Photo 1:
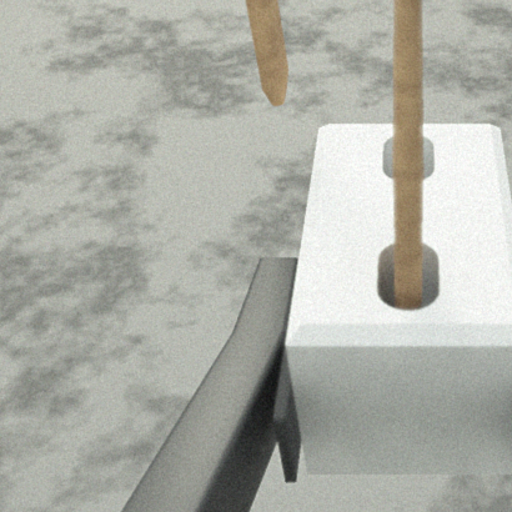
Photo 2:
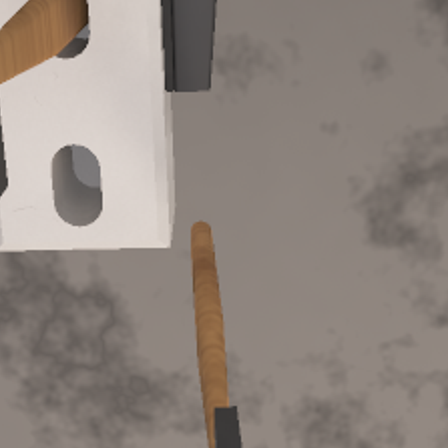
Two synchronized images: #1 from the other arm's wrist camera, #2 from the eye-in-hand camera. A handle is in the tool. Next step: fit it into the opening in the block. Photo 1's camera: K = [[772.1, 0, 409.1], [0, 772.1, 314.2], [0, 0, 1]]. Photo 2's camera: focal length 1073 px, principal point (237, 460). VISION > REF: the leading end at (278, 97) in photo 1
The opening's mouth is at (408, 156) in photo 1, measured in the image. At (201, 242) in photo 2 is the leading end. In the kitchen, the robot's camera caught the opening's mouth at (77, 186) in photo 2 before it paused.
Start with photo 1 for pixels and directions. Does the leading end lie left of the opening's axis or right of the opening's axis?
Left
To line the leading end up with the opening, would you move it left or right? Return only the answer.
Right
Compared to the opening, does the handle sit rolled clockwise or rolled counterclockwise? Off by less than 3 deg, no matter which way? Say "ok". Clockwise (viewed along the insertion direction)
ok
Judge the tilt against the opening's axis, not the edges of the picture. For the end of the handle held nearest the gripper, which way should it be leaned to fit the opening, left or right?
right
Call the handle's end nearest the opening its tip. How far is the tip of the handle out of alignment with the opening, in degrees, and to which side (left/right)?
2.1 degrees, right
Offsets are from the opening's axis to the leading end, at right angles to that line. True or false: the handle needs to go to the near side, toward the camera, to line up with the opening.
True
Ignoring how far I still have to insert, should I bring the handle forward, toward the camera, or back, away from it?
I should bring it forward.
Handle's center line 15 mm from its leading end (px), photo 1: (266, 23)
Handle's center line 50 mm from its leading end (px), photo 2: (209, 327)
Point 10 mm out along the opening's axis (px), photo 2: (71, 198)
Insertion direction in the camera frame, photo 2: [-0.02, -0.46, 0.89]
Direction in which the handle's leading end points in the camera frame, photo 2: [-0.06, -0.46, 0.88]
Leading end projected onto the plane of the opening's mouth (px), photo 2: (201, 233)
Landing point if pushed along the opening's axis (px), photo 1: (282, 127)
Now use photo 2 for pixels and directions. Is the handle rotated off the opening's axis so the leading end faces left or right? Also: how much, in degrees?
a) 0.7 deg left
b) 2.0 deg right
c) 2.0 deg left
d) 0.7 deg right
c
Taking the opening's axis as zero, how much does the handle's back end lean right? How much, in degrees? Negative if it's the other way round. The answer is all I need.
2.0
